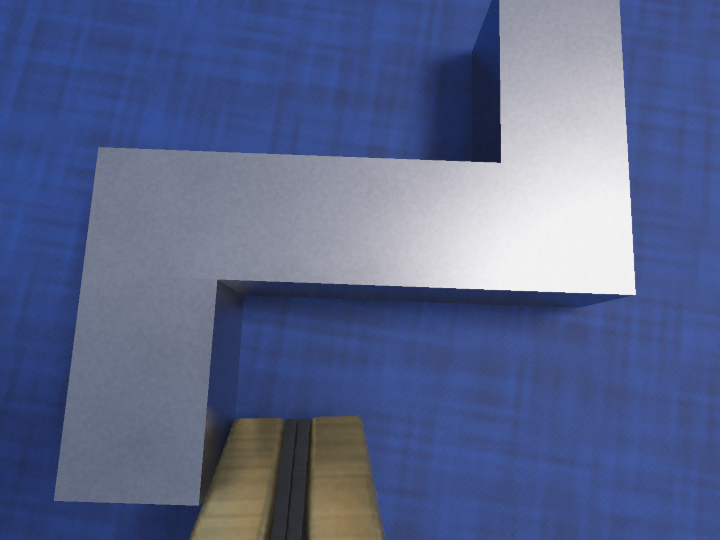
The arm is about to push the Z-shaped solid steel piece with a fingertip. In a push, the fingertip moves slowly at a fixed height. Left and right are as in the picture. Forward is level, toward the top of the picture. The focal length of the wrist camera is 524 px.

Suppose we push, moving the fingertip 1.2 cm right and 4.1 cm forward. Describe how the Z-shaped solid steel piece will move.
It slides along with almost no turn.

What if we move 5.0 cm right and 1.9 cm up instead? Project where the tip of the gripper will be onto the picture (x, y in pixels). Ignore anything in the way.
[616, 462]

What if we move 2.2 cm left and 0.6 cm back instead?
[181, 475]

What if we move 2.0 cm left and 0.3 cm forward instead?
[195, 425]
